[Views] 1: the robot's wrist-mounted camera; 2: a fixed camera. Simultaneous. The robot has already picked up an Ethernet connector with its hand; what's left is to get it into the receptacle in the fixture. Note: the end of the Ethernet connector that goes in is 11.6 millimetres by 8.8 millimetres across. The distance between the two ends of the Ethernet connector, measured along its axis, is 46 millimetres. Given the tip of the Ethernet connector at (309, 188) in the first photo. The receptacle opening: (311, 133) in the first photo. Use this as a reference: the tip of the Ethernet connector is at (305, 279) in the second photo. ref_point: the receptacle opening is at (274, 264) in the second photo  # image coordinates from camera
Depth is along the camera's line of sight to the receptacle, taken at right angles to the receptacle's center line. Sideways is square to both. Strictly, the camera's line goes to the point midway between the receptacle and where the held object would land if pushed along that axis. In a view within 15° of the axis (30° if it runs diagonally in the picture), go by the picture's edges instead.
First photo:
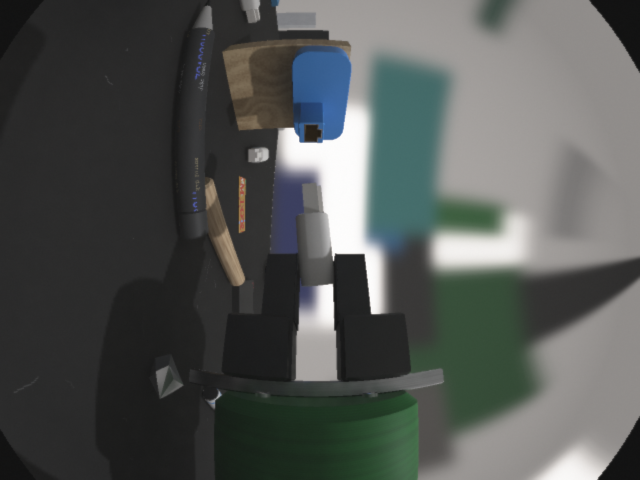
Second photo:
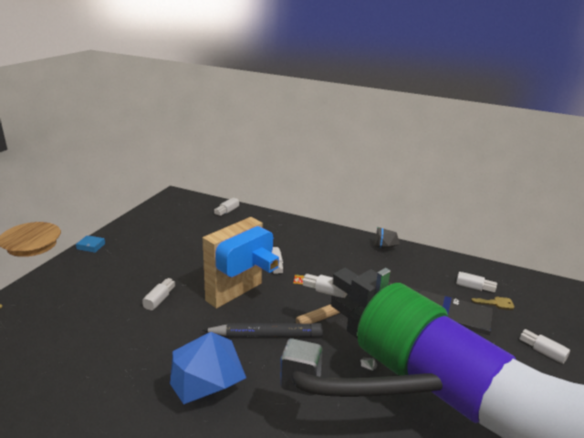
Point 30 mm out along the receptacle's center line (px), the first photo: (310, 166)
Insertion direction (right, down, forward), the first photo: [0.00, -0.89, 0.46]
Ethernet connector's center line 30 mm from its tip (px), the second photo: (331, 286)
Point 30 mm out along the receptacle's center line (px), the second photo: (294, 276)
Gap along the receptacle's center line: 41.4 mm
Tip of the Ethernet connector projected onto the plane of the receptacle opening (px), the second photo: (276, 263)
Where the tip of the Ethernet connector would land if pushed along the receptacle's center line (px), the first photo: (311, 138)
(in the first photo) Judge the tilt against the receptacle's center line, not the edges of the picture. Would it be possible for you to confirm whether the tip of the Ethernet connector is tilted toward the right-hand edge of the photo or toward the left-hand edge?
It is tilted toward the left-hand edge.
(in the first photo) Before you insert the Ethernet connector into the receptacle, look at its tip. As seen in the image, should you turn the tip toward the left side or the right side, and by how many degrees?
The right side, 6 degrees
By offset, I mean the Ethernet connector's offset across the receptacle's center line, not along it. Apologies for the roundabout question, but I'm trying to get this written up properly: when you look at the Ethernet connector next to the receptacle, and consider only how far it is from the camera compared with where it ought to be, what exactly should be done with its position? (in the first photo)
Move it closer to the camera
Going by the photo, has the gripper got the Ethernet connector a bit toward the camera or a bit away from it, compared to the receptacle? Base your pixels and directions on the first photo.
A bit away from the camera, 3.8 mm.
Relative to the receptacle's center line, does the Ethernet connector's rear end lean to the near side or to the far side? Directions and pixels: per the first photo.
Far side
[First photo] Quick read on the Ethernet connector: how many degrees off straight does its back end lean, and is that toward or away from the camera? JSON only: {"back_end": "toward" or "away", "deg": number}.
{"back_end": "away", "deg": 15}
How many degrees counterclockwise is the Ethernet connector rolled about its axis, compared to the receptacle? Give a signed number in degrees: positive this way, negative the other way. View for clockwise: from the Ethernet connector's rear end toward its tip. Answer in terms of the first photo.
2
